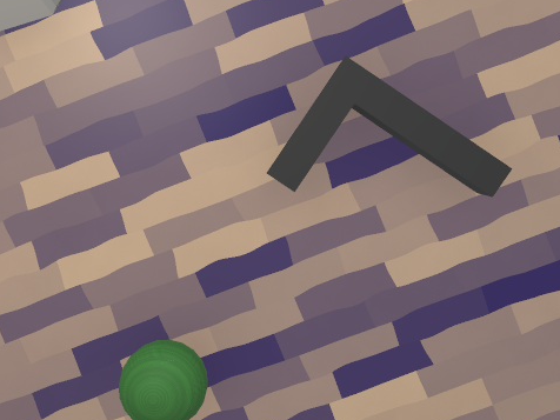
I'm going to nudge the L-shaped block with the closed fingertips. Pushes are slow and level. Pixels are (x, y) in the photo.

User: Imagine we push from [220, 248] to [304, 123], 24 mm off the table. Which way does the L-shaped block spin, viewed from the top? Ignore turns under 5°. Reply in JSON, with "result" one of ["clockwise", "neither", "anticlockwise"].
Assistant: {"result": "clockwise"}
